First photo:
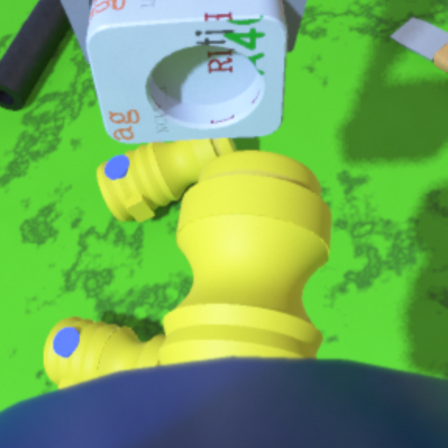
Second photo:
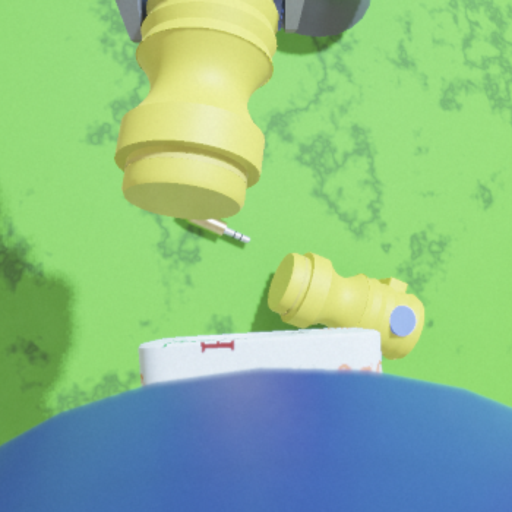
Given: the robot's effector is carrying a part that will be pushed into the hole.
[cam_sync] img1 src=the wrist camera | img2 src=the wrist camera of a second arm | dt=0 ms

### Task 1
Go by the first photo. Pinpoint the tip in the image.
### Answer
[260, 182]
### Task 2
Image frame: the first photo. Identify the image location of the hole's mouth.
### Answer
[205, 89]
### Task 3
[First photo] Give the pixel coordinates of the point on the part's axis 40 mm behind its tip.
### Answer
[241, 341]
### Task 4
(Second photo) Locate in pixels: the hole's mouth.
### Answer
[242, 335]
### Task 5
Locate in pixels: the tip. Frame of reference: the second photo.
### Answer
[181, 202]
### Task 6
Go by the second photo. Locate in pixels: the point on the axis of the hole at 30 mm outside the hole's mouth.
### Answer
[235, 208]
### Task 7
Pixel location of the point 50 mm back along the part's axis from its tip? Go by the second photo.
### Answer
[211, 26]
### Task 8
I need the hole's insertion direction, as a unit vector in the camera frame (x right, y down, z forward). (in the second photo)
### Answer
[0.06, 1.00, 0.06]
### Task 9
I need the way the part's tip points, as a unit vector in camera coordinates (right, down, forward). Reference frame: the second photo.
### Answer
[-0.10, 0.99, -0.09]
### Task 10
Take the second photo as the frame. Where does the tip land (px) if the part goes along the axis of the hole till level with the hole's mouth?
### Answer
[188, 338]
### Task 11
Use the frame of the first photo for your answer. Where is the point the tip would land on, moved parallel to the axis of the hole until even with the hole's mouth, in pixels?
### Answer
[252, 87]
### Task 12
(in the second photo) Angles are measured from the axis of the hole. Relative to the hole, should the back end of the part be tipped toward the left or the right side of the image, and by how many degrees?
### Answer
Toward the left side, 10 degrees
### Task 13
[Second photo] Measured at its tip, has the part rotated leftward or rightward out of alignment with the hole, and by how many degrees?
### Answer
Leftward, 10°
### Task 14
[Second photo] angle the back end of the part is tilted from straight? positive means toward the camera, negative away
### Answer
-7°
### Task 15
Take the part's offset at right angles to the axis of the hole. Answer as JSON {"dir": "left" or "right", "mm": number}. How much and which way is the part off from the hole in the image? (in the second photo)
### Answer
{"dir": "left", "mm": 13}
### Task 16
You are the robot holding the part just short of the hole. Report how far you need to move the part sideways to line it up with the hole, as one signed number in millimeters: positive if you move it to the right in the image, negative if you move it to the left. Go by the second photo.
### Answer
+13 mm
